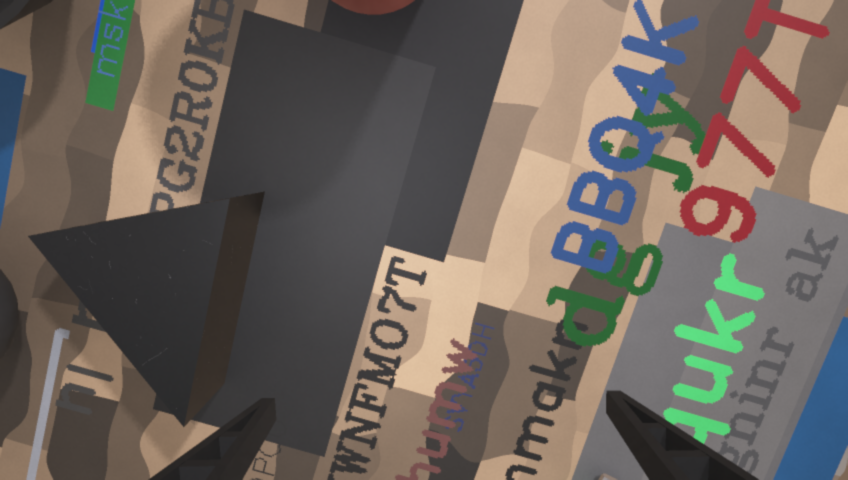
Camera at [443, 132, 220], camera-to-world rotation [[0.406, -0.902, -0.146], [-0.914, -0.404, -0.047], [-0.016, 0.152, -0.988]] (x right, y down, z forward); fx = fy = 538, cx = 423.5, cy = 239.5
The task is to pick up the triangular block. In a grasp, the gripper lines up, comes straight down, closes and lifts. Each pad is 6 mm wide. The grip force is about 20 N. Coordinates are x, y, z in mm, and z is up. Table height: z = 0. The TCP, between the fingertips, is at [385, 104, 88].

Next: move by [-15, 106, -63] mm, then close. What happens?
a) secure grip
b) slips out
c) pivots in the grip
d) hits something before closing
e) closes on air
a

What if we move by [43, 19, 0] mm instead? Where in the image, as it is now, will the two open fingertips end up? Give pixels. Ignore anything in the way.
[269, 232] and [617, 222]

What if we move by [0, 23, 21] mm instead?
[152, 410] and [541, 402]

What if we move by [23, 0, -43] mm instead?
[338, 290] and [595, 283]

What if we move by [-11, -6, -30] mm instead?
[306, 402] and [576, 396]
